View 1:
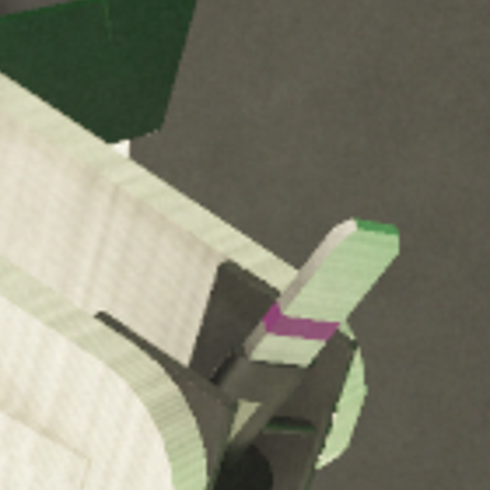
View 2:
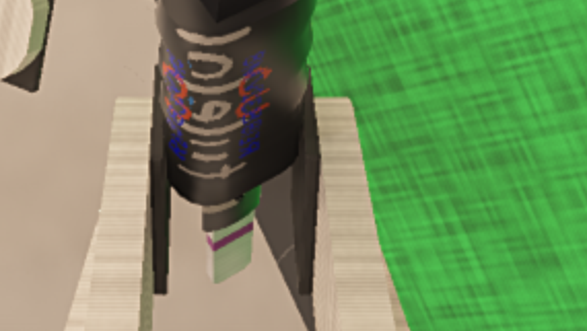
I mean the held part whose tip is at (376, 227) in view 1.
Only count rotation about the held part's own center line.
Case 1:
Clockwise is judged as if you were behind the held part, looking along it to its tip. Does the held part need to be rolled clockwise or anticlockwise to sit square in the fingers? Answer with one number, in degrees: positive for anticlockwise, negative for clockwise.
-30

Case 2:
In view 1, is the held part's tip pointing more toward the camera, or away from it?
toward
